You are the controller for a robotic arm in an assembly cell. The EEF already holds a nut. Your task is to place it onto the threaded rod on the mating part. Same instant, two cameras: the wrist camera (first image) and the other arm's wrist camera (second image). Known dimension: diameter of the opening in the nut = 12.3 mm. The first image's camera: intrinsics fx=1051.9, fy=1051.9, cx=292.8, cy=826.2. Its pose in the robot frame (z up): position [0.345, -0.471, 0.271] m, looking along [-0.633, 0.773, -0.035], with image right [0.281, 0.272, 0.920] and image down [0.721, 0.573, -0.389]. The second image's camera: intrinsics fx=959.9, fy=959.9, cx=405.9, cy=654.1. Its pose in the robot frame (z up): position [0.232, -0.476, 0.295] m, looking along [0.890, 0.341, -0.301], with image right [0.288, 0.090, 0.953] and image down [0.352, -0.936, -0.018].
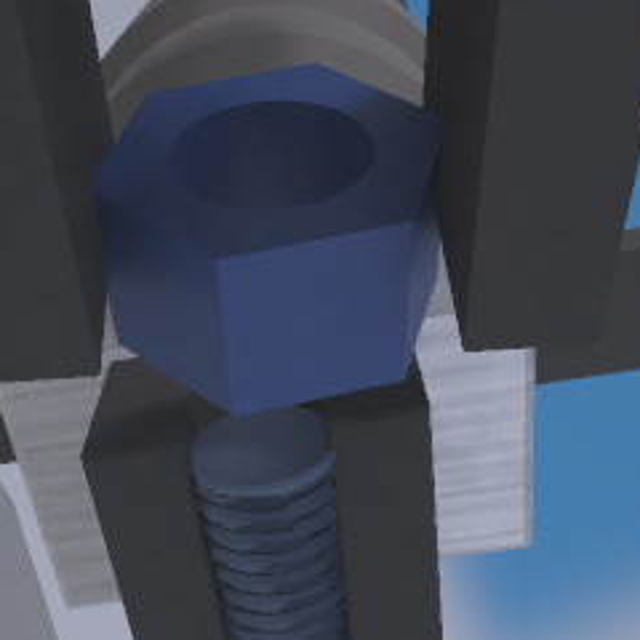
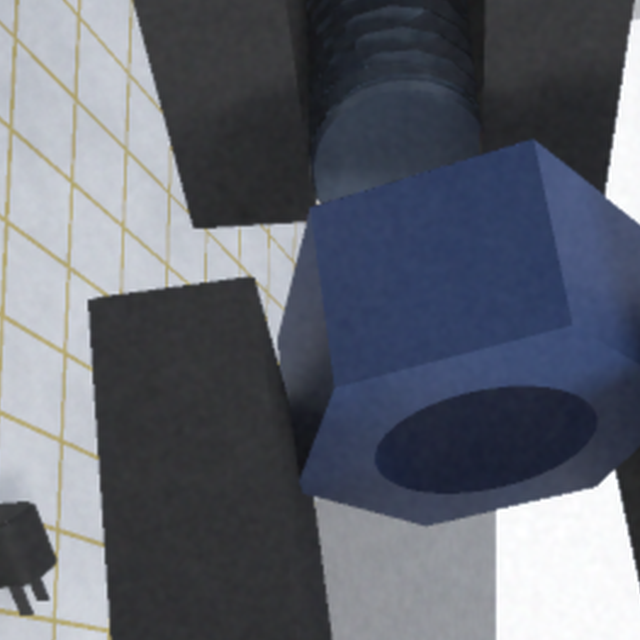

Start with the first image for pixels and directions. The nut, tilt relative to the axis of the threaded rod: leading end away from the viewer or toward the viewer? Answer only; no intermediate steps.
Away
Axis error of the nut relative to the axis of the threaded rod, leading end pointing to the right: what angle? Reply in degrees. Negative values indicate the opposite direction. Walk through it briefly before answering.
Leading end at (280, 314)
10 mm back along its center line: (271, 156)
If it were straight, that would be at (260, 146)
The difference has a component of 9.1 px to the right
At about 16.83 px/mm, that's 9.1 / 16.83 = 0.5 mm
Its back end leans asin(0.5 / 10) = 3° that way, so its leading end points to the left
=> -3
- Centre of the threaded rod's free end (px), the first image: (262, 443)
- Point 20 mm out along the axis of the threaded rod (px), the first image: (218, 137)
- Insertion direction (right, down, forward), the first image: [0.11, 0.63, 0.77]
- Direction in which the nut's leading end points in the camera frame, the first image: [0.04, 0.52, 0.86]
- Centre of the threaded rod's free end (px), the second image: (402, 172)
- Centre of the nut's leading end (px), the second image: (456, 284)
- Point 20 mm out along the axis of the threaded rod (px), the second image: (430, 445)
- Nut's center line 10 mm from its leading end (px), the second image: (484, 442)
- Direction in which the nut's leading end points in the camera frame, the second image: [-0.14, -0.96, 0.25]
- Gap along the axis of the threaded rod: 9.2 mm
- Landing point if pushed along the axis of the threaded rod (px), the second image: (442, 168)
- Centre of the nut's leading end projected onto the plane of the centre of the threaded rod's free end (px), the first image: (295, 439)
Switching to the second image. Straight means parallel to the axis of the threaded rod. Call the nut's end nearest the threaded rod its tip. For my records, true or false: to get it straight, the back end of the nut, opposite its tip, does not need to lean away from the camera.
True
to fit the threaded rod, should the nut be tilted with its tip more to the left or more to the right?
right
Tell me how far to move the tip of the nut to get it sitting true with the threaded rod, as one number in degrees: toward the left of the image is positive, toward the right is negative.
-3°
